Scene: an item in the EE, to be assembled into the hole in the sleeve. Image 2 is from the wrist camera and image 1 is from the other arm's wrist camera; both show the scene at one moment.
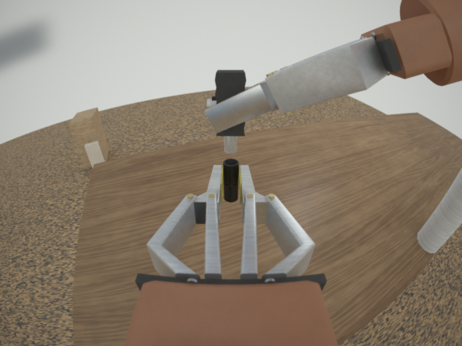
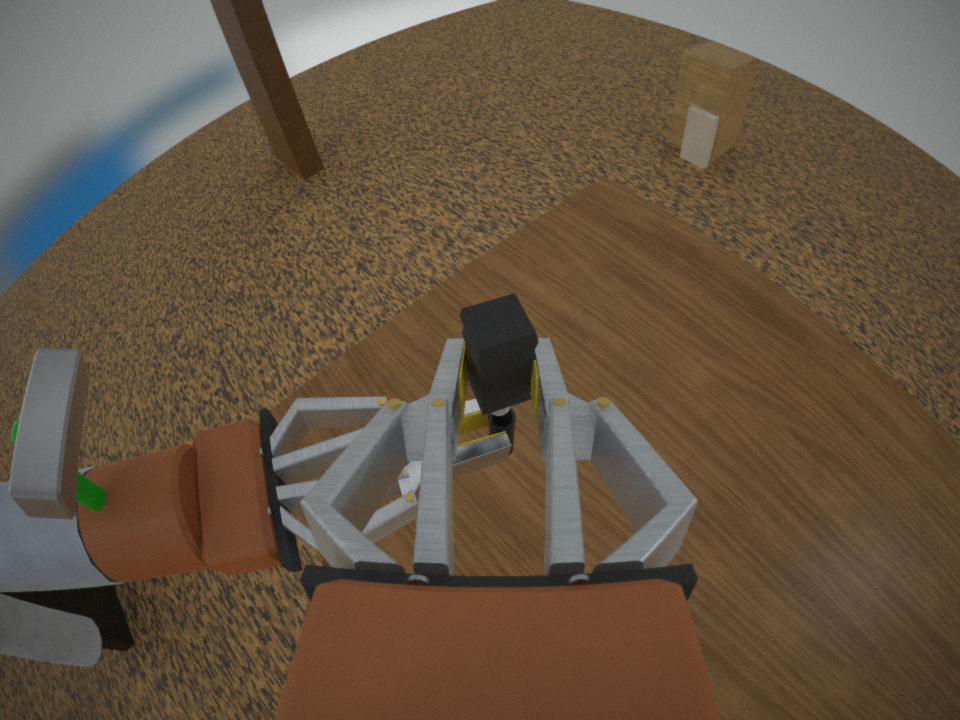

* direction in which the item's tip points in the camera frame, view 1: [0.00, 0.85, 0.53]
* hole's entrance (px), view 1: [231, 162]
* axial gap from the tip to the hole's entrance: 12 mm
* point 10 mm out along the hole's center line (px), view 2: [501, 408]
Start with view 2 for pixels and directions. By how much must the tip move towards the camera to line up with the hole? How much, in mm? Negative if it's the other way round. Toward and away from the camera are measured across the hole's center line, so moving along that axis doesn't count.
0
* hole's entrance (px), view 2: [501, 416]
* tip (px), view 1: [230, 151]
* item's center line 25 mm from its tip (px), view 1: [230, 124]
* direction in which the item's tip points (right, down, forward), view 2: [0.04, 0.55, 0.83]
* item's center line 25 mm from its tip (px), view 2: [498, 381]
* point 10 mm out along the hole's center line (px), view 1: [231, 152]
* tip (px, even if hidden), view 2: [498, 406]
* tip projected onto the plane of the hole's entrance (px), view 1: [230, 162]
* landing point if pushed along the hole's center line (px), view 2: [498, 417]
